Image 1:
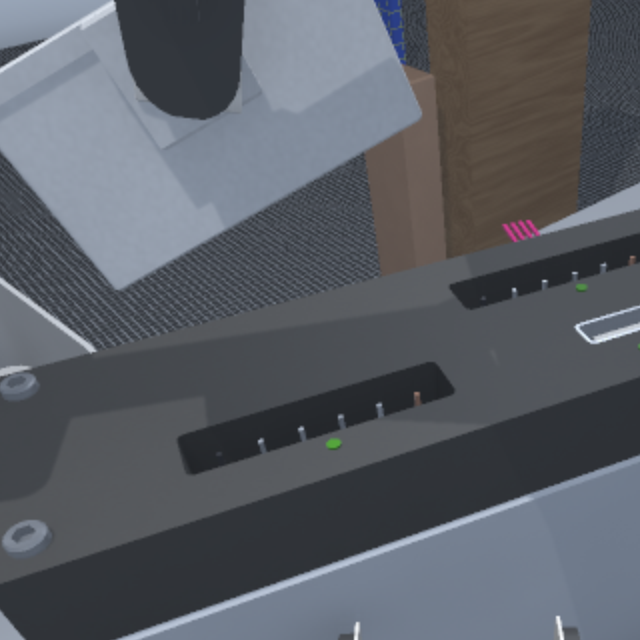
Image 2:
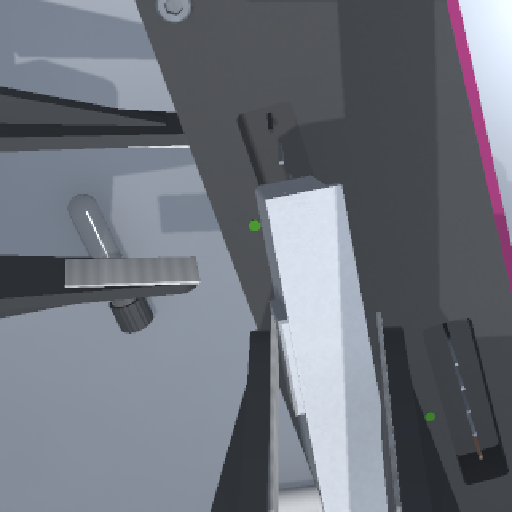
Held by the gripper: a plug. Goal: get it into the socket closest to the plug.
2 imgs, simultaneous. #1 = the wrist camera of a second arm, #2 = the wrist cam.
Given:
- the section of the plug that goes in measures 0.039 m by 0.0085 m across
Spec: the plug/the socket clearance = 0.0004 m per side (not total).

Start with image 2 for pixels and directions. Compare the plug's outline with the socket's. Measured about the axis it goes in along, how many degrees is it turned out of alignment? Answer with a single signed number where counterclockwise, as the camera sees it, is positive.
-7.5 degrees
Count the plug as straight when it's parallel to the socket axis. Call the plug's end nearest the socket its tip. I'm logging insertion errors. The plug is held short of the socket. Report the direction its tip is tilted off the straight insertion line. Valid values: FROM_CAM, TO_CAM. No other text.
FROM_CAM
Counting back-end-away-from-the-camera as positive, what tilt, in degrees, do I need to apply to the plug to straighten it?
19.6 degrees
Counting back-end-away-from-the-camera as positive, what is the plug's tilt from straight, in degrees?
-19.6 degrees
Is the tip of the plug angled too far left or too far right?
Too far left
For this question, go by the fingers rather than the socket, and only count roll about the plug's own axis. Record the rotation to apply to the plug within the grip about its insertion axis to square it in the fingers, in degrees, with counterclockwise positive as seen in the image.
-8.8°
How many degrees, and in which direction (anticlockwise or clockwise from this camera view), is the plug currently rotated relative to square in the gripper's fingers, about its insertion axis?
8.8°, anticlockwise
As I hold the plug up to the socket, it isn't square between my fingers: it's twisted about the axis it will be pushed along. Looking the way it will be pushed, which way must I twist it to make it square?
Clockwise
